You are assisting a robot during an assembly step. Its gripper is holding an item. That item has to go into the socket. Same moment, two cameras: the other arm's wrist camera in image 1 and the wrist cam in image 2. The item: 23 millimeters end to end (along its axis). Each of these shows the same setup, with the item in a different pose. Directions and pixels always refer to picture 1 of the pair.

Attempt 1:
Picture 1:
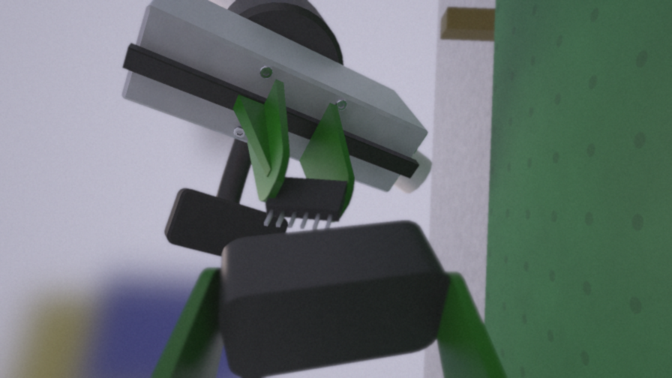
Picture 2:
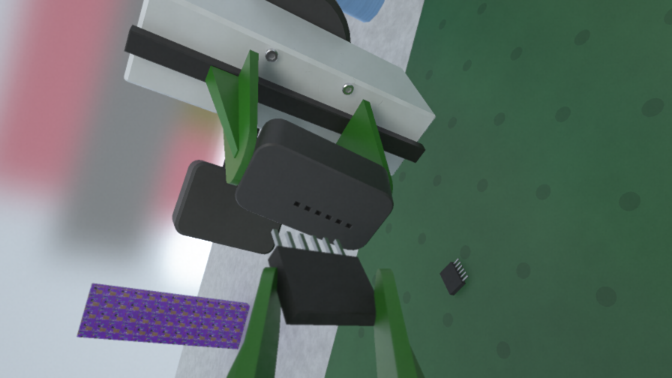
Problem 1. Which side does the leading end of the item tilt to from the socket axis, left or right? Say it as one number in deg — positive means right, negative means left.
-20.2
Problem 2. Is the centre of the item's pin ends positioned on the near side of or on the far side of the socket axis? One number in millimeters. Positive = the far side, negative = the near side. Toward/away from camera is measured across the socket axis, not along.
+7.9
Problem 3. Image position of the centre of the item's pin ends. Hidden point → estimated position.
(295,227)
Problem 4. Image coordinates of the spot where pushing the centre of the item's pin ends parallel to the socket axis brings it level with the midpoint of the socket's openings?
(306,290)

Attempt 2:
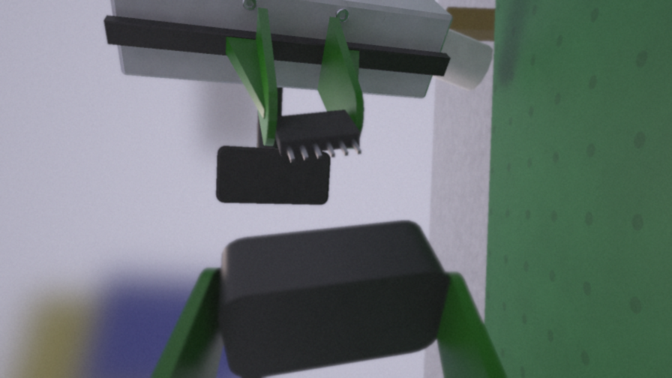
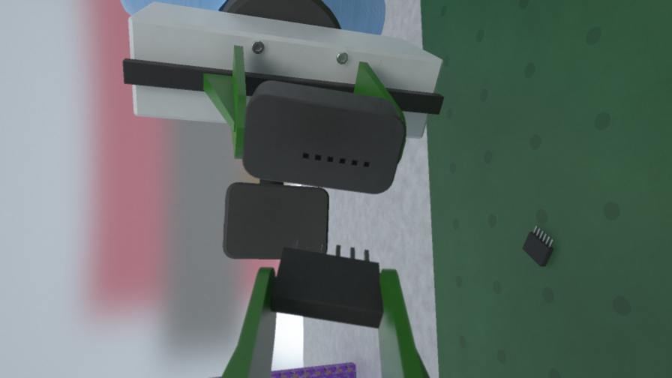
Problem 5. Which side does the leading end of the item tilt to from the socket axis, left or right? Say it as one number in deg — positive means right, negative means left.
+3.4
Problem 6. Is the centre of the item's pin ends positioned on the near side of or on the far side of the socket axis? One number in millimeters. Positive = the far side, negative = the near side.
-11.5
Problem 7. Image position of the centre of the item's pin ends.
(326,156)
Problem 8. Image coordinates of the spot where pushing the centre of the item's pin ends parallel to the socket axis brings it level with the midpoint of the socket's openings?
(346,215)

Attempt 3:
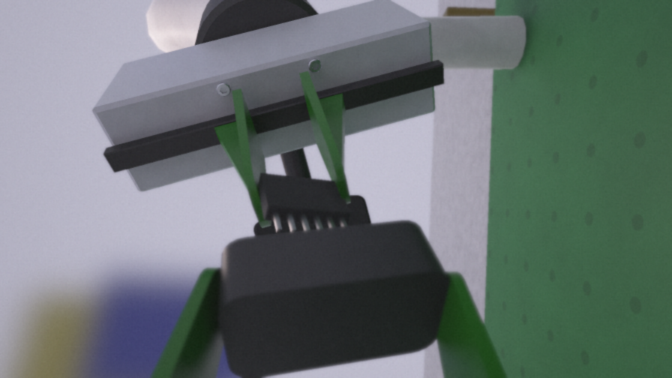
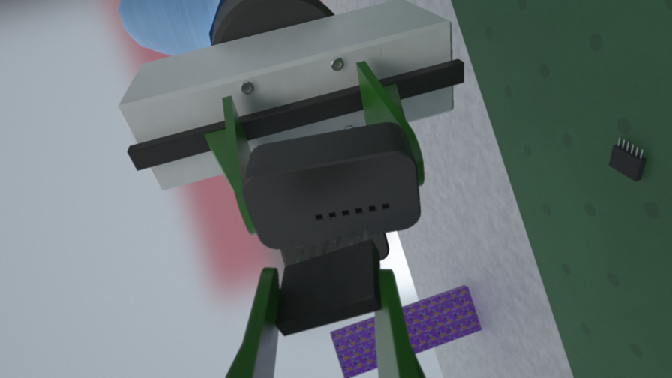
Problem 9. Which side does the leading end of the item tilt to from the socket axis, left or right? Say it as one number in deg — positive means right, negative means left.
+4.4
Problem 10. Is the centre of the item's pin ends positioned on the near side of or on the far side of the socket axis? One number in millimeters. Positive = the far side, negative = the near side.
-1.1
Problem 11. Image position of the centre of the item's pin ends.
(314,232)
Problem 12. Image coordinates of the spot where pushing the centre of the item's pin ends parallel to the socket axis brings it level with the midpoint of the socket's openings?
(321,259)

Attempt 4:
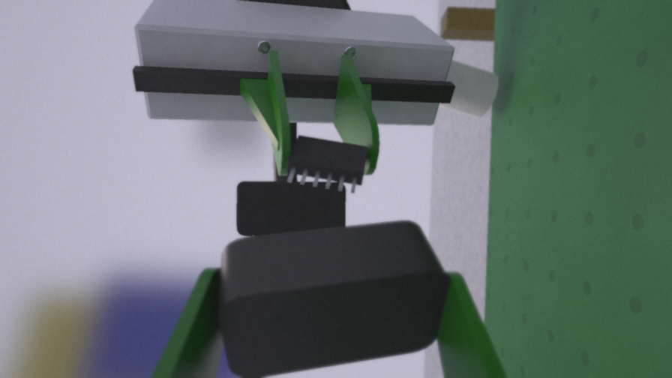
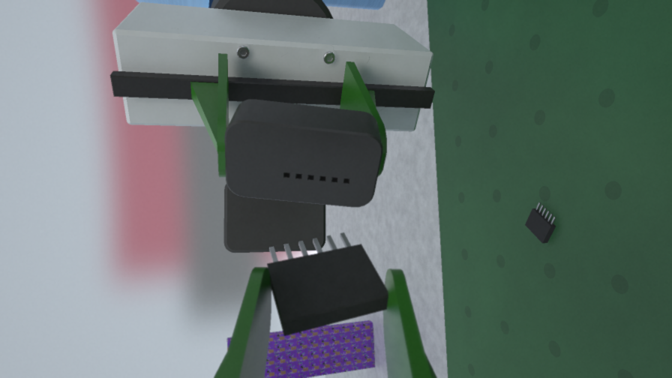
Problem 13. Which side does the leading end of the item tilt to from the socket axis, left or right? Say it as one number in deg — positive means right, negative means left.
-17.5
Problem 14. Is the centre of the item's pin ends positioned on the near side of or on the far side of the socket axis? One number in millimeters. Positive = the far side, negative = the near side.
-2.1
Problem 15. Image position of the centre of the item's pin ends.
(321,186)
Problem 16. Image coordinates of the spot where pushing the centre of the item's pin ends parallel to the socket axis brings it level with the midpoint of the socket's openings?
(339,251)

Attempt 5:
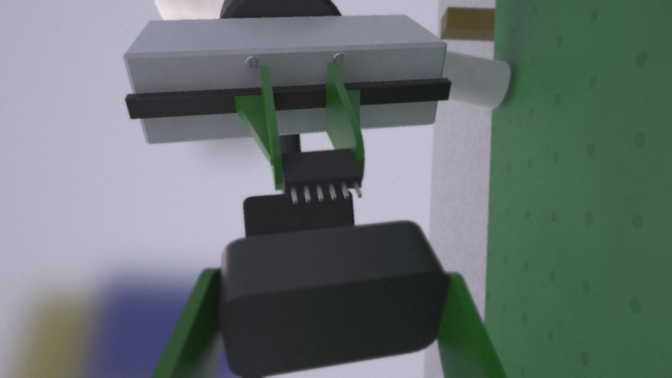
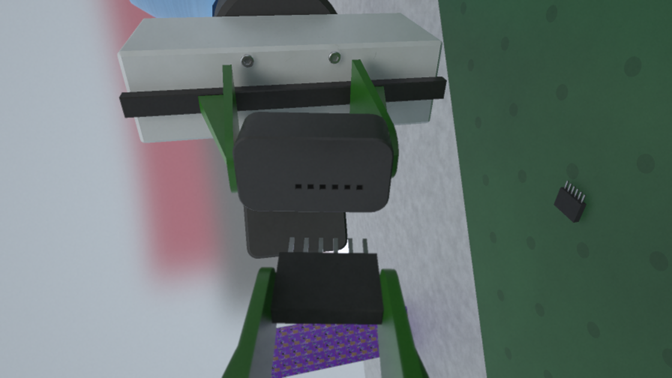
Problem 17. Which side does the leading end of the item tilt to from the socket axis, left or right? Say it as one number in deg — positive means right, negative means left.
0.0
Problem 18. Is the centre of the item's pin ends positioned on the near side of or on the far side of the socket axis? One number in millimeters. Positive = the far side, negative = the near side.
0.0
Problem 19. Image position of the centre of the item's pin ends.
(328,199)
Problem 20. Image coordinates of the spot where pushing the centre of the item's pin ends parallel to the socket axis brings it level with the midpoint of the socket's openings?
(345,256)

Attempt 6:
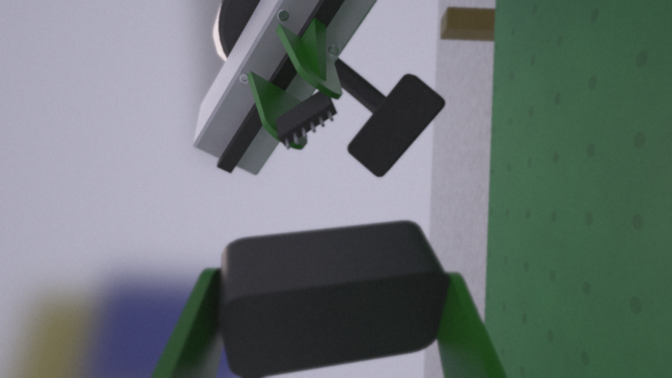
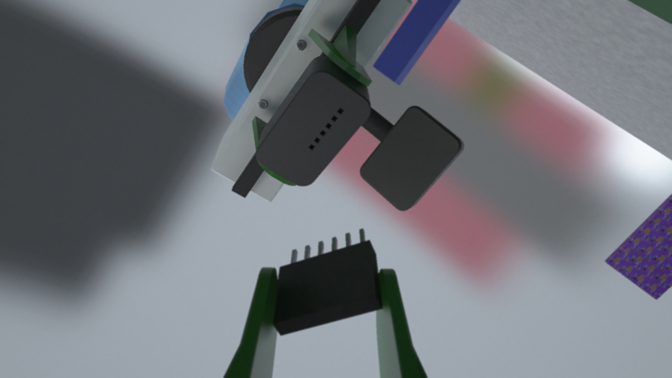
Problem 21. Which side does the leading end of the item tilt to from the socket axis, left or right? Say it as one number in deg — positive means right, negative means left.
-1.0
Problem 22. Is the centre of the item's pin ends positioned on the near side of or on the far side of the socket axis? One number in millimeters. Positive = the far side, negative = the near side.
-1.7
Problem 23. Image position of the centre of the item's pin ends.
(309,134)
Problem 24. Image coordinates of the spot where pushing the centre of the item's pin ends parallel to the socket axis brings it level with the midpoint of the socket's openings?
(344,251)
